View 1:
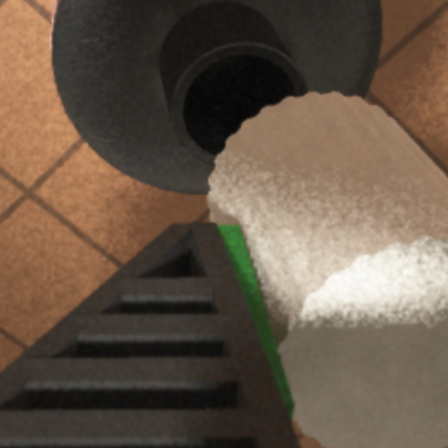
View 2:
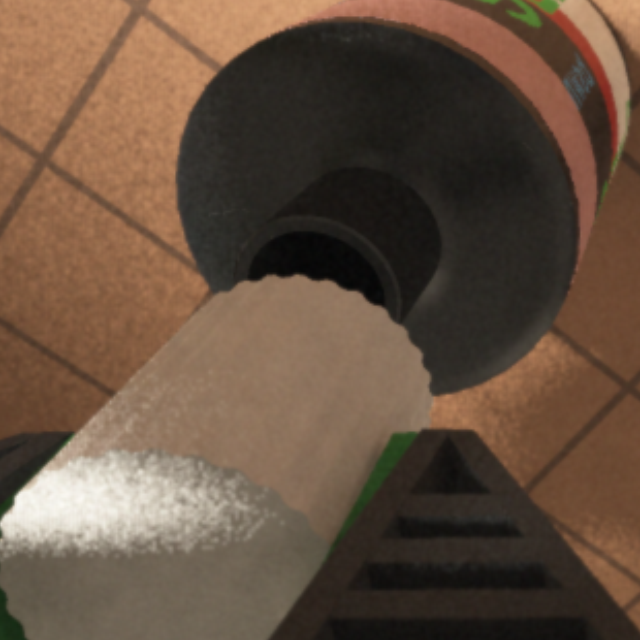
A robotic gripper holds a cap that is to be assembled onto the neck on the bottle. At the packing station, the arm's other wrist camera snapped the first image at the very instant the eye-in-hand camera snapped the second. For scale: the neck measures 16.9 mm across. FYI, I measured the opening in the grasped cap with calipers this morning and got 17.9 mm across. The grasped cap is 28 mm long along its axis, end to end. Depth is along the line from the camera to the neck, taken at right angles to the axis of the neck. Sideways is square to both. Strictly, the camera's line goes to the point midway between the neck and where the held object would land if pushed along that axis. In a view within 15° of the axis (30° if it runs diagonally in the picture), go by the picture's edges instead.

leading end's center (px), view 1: (309, 187)
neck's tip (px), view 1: (239, 108)
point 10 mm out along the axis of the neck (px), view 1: (254, 144)
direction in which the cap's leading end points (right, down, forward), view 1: [-0.05, -0.46, 0.89]
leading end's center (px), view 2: (307, 389)
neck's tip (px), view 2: (316, 295)
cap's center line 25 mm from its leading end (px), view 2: (194, 563)
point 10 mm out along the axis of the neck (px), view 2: (278, 337)
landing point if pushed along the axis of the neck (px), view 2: (366, 311)
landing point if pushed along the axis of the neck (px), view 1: (277, 122)

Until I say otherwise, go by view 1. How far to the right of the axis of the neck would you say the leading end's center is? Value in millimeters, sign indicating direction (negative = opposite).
+3.4

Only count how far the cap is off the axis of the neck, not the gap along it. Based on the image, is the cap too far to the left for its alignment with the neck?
No

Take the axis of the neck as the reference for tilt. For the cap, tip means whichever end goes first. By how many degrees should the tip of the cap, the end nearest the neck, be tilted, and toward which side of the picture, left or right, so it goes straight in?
3° to the right

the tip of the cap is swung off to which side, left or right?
left

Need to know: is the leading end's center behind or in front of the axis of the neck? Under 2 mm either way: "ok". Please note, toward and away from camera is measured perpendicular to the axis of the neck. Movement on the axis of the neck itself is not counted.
behind

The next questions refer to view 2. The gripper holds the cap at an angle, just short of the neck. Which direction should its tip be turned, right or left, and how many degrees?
Right, 2 degrees

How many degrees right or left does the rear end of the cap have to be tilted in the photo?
2° left.
